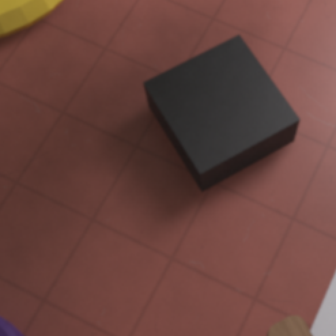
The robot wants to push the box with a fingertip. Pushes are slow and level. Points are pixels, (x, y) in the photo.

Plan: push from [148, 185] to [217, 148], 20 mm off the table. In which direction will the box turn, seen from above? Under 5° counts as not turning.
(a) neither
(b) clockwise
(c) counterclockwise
c

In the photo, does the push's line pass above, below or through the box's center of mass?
Below it

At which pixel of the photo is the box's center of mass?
[220, 112]
